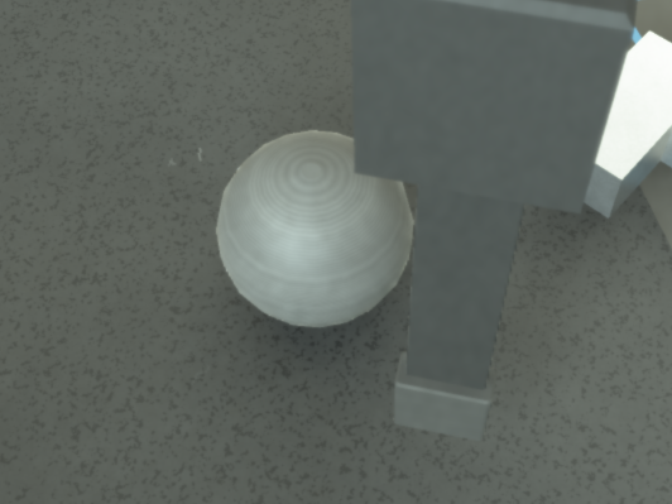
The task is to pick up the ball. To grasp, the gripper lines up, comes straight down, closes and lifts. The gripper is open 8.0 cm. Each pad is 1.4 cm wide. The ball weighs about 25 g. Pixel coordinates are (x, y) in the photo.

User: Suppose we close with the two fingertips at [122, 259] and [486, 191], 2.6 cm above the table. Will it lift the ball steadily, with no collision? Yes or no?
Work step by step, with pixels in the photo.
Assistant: Way in: clear.
The fingers overlap it by 1.7 cm from their tips.
Width at the pads: 4.0 cm
Once gripped, the pads press on it about 10° from head-on.
Weight: about 25 g
Center of mass: [315, 228], 0.1 cm horizontally from the middle of where it's gripped
The pads can hold that.
Answer: Yes
